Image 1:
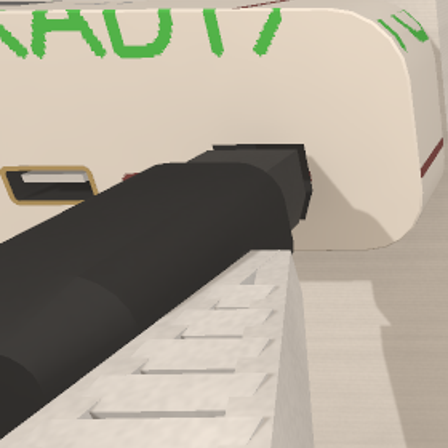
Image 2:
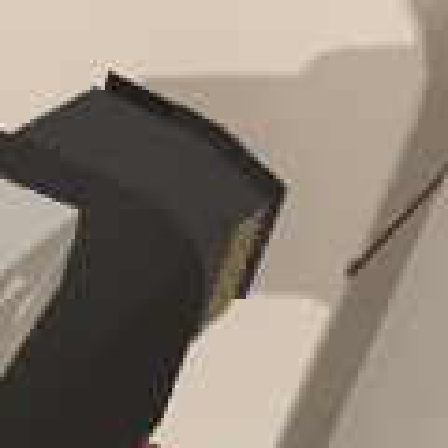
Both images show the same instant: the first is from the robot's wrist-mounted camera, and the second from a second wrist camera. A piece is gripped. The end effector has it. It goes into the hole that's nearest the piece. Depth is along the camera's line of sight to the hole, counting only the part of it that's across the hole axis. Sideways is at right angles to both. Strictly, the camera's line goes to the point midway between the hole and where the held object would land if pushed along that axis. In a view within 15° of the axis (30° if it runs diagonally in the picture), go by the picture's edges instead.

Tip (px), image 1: (261, 187)
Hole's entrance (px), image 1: (266, 183)
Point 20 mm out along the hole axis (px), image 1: (184, 245)
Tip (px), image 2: (162, 210)
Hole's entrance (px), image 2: (175, 201)
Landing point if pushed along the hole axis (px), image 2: (175, 200)
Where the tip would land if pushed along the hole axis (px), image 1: (266, 183)

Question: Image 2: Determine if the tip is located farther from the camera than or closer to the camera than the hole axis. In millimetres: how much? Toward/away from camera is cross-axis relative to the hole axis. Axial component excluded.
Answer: 0.0 mm

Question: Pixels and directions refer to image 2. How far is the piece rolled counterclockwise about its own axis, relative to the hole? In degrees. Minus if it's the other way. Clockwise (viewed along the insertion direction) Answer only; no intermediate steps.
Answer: 0.0

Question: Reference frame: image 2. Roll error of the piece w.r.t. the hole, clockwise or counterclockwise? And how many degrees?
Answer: 0.0°

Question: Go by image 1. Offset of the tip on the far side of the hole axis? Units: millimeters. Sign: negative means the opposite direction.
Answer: 0.0
